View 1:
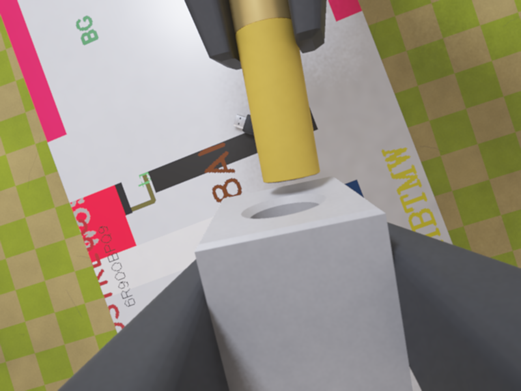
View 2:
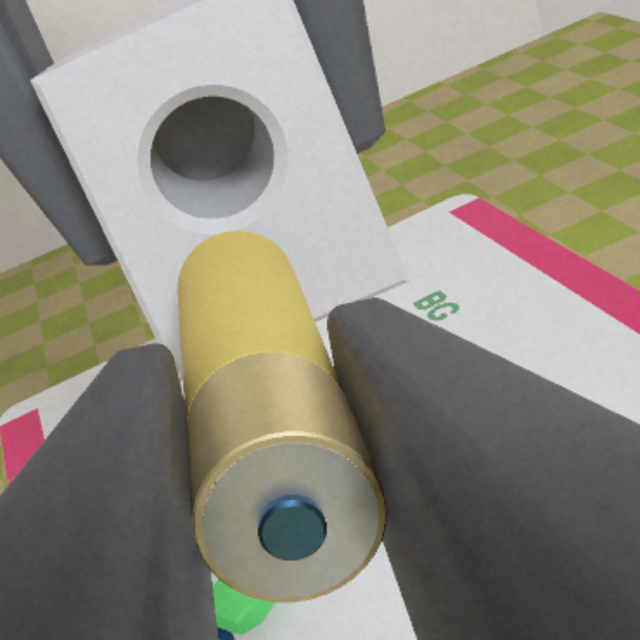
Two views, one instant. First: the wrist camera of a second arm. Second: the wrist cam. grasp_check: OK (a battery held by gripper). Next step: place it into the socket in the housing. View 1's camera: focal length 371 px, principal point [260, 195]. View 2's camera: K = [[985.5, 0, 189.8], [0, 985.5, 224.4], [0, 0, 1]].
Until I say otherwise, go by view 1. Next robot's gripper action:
Tilt the battery's back end 3 degrees closer to the camera, pivoting on its tip. Move the battery 3 mm left and 15 mm closer to the camera. Then guide it straight in.
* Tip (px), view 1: [291, 177]
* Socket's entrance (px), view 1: [283, 205]
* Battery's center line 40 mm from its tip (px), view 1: [261, 10]
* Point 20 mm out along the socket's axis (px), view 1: [263, 110]
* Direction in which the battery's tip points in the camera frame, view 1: [0.19, 0.97, 0.13]
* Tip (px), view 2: [236, 285]
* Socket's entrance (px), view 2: [212, 160]
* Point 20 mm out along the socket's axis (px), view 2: [223, 193]
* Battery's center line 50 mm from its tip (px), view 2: [290, 522]
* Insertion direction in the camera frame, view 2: [-0.03, -0.23, 0.97]
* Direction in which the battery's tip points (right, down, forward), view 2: [-0.03, -0.28, 0.96]
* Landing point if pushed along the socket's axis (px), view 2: [234, 278]
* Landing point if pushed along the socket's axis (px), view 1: [294, 190]

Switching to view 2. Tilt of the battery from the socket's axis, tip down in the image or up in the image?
Up

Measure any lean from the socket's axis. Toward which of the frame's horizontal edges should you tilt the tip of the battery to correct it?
Toward the bottom edge

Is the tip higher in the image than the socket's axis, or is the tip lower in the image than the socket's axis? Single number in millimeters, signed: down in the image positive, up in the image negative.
15

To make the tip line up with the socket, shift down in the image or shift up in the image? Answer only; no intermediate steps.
Up
